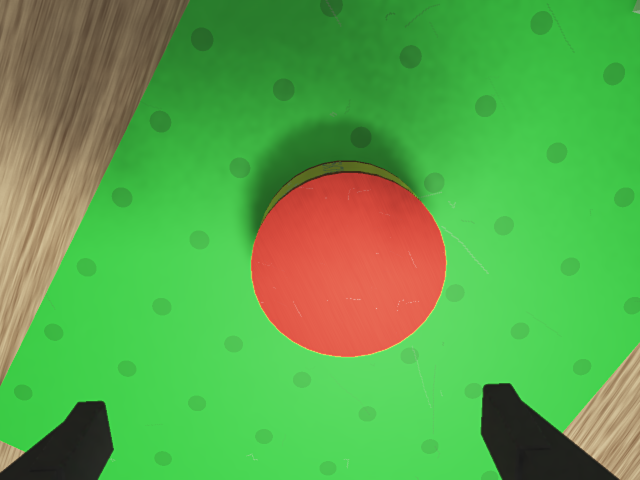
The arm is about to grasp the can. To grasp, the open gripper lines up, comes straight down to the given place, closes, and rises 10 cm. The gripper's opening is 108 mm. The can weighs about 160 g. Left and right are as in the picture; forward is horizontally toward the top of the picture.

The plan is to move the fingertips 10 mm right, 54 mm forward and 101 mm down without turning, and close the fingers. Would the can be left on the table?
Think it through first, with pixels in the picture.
Open fingertips: (202, 179) and (446, 168)
Their height above the table: 19 mm
Way in: clear.
The fingers overlap it by 16 mm from their tips.
They meet a corner or a slope.
That's too steep for friction to hold.
Answer: Yes

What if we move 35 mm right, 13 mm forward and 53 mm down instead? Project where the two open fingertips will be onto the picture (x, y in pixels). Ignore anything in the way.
(250, 308) and (535, 295)

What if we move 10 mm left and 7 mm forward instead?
(74, 405) and (450, 389)
